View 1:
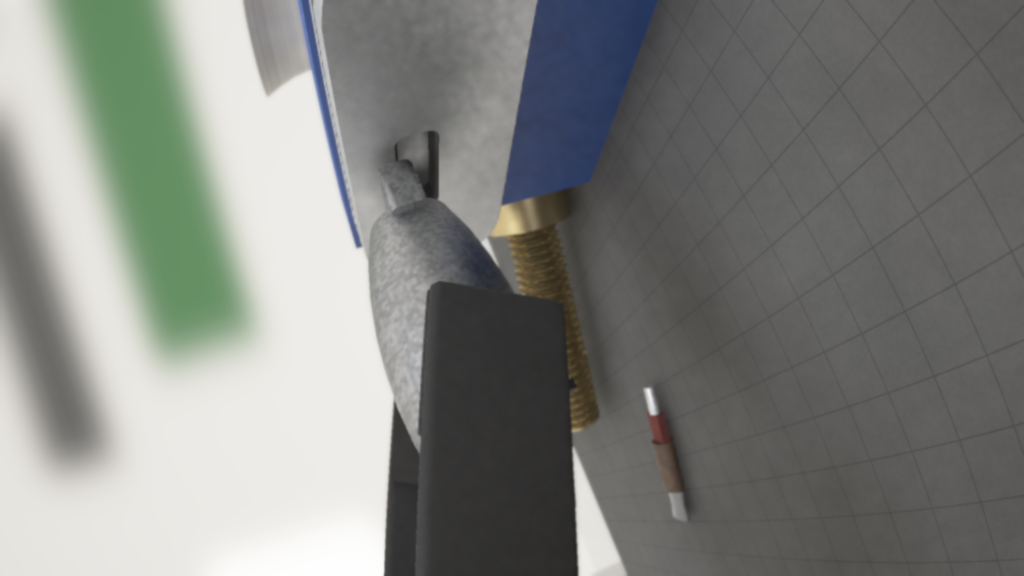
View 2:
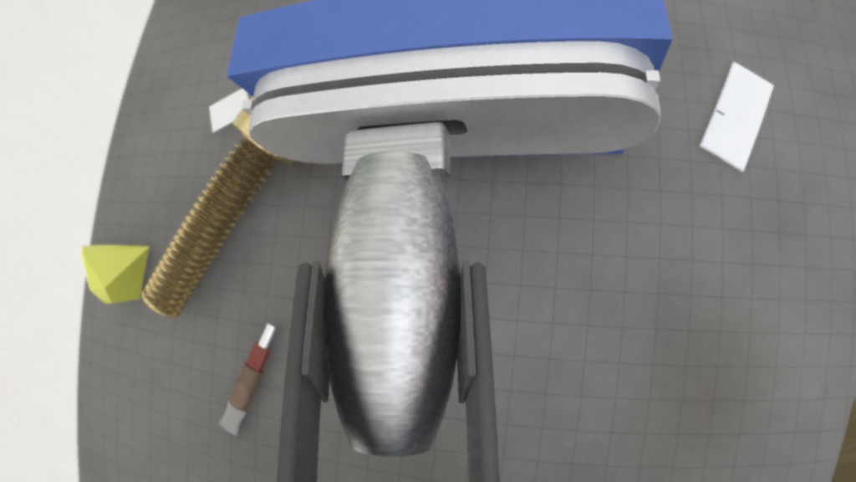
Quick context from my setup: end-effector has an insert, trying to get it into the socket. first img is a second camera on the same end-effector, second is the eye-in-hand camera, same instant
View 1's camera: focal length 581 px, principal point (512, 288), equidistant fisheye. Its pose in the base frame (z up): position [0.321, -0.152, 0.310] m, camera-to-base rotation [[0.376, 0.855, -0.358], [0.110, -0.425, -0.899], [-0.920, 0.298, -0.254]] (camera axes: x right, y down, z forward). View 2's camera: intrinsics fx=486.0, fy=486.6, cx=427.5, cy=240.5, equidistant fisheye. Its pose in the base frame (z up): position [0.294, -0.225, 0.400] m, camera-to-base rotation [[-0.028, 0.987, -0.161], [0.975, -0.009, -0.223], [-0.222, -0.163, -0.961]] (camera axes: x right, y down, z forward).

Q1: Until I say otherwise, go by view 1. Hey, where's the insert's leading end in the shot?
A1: (398, 195)
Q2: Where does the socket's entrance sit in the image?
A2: (418, 174)
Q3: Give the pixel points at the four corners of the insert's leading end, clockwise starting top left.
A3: (377, 167), (409, 157), (417, 219), (389, 228)
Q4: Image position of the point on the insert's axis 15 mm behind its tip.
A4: (420, 251)
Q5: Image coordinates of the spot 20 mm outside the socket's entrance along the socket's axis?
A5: (448, 249)
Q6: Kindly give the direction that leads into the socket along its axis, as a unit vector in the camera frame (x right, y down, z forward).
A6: [-0.38, -0.85, 0.36]
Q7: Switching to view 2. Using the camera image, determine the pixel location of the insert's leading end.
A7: (396, 131)
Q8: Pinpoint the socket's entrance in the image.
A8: (412, 130)
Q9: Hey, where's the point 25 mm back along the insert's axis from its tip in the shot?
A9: (393, 234)
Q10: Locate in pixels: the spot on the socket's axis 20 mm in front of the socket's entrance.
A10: (408, 207)
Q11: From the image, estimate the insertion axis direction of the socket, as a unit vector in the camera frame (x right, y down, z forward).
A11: [0.03, -0.99, 0.16]
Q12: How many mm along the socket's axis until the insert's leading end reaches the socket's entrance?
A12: 2.5 mm
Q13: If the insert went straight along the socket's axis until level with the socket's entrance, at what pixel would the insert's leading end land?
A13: (397, 122)
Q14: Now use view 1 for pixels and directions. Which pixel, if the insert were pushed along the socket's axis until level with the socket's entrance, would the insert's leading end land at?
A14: (395, 186)
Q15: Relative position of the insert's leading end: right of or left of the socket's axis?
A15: Left
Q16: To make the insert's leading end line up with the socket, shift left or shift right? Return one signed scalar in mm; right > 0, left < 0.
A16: 5.6
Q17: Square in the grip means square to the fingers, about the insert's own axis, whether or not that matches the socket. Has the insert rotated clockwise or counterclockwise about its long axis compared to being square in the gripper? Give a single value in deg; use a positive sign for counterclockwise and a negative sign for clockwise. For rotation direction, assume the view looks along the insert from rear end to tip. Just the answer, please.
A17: 16
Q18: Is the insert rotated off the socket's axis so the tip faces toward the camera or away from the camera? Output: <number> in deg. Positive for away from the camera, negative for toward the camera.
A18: 1
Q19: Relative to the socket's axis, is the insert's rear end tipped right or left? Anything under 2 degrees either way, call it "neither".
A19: neither
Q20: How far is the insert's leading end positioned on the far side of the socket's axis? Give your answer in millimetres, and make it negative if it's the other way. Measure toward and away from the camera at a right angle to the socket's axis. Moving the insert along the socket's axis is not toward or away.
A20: 1.4
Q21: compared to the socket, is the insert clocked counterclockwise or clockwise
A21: counterclockwise
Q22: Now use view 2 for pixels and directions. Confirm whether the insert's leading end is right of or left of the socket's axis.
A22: Left
